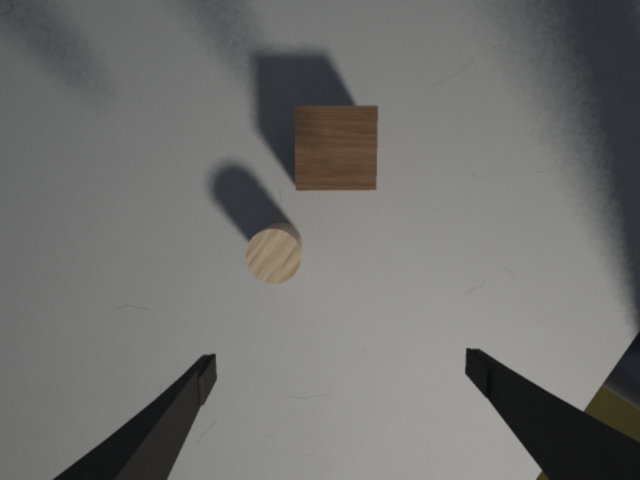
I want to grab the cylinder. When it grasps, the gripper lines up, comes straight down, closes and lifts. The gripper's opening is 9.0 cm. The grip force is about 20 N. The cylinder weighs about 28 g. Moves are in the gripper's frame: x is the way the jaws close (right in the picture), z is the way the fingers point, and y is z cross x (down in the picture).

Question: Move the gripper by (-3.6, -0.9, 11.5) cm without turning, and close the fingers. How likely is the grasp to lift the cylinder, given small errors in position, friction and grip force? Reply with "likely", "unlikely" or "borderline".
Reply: borderline

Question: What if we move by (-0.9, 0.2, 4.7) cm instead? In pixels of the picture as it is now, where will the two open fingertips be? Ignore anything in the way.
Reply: (224, 324) and (406, 321)

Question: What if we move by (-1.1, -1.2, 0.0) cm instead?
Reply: (182, 336) and (434, 330)

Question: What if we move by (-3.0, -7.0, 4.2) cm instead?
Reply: (166, 174) and (366, 172)

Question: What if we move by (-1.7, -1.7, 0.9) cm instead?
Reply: (174, 312) and (411, 307)
